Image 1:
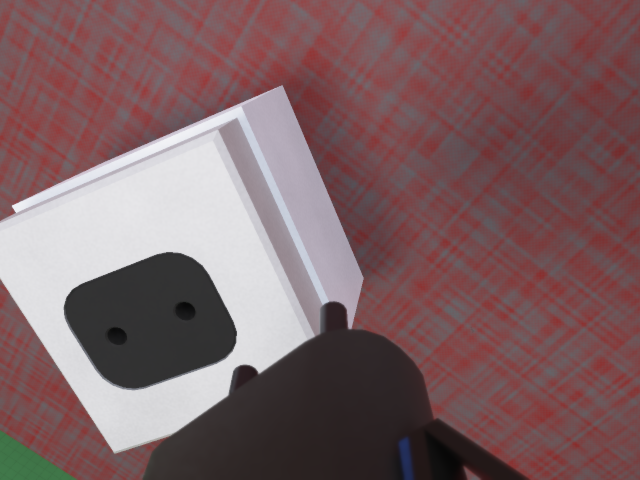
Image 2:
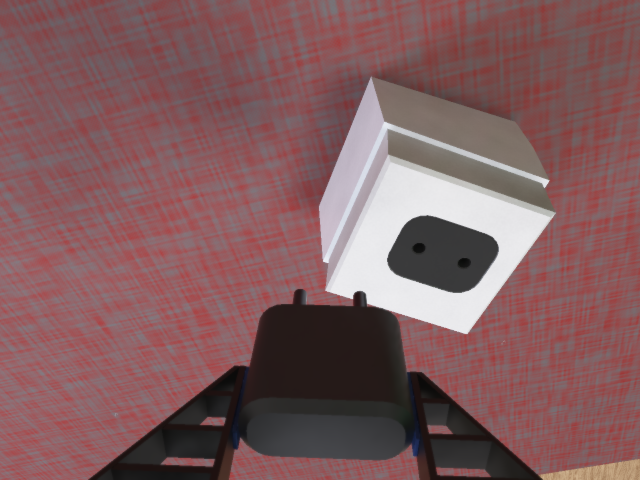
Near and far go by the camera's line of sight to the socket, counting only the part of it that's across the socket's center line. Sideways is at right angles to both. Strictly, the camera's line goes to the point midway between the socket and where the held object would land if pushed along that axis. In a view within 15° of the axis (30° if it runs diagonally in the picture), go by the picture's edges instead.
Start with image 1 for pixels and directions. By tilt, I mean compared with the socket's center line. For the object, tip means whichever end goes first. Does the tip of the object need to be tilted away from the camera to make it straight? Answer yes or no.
yes

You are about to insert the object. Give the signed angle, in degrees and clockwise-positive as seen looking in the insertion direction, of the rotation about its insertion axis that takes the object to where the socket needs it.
+18°

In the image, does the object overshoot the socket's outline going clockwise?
No.

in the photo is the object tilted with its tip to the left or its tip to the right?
left

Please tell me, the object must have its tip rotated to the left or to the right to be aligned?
To the right.

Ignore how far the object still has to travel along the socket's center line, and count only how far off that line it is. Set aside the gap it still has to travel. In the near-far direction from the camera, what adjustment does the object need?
Move it farther from the camera.

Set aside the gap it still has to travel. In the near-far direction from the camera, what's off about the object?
It's too near the camera.

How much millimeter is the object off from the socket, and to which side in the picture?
25.2 mm to the right

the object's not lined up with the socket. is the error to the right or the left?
to the right

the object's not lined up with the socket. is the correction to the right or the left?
to the left
